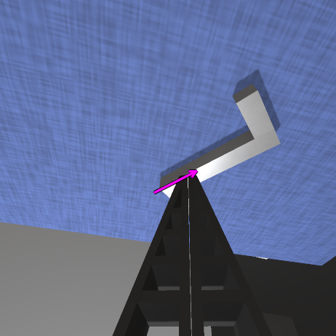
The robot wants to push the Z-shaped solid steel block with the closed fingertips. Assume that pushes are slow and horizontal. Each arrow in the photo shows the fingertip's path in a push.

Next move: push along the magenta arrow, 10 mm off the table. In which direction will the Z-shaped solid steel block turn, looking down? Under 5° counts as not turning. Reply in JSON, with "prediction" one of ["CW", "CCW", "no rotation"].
{"prediction": "no rotation"}
